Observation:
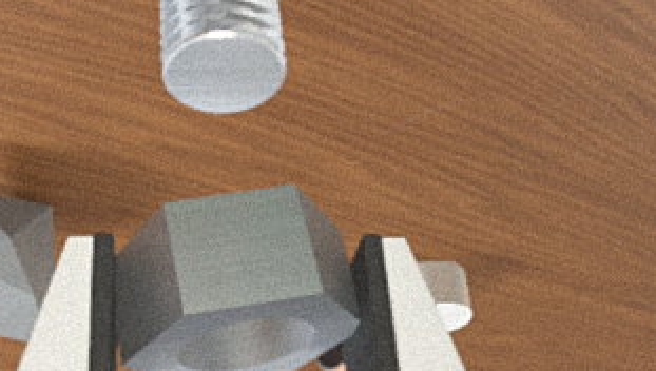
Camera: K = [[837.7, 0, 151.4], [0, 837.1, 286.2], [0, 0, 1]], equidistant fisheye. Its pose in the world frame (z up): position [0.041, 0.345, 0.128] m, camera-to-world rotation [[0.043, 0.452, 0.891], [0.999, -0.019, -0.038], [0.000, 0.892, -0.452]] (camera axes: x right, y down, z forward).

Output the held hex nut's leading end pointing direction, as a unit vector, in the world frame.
[-0.05, -0.15, -0.99]
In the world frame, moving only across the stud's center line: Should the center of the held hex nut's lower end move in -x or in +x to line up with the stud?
-x
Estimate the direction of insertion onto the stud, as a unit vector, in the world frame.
[0.00, 0.00, -1.00]
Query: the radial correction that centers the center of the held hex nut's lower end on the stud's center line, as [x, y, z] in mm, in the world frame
[-11.3, 0.4, 0.0]
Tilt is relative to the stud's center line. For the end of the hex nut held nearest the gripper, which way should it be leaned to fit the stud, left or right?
left
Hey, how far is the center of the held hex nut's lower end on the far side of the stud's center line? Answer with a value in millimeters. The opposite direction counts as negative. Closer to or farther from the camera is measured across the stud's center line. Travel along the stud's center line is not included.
11.3
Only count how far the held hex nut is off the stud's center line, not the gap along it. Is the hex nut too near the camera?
No
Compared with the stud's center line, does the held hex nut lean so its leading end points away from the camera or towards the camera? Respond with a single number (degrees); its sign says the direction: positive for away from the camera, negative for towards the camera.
-3
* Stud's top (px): (224, 76)
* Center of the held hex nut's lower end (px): (225, 244)
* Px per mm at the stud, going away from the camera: 5.3
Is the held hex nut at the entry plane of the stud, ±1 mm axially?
No
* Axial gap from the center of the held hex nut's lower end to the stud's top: 17.6 mm
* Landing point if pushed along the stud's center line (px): (219, 131)
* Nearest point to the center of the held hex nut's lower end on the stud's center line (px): (232, 194)
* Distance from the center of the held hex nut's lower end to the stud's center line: 11.3 mm
